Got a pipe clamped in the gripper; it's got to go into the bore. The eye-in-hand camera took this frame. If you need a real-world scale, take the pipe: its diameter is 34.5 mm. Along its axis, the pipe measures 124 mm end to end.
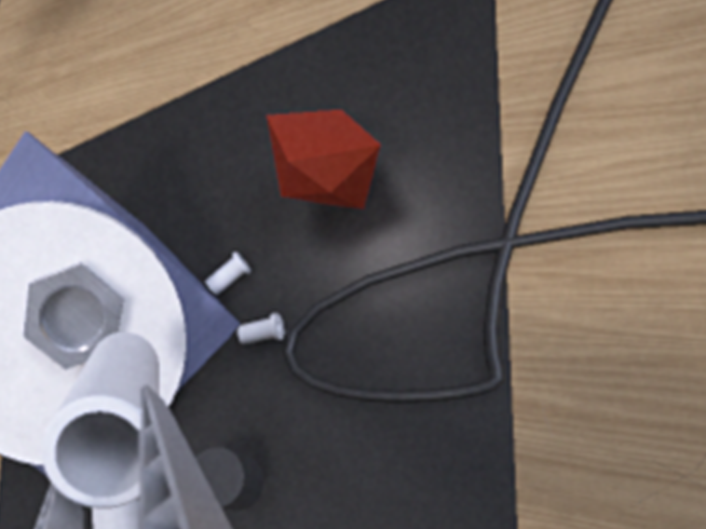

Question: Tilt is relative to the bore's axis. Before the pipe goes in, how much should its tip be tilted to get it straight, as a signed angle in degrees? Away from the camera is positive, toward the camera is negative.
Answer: -7°
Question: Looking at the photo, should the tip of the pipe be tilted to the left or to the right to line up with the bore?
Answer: To the left.
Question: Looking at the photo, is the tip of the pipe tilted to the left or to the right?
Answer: To the right.
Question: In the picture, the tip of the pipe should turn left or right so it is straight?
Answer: left
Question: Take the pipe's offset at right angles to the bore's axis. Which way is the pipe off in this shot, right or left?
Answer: It's off to the right.
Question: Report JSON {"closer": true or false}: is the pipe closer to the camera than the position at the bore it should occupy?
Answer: {"closer": false}
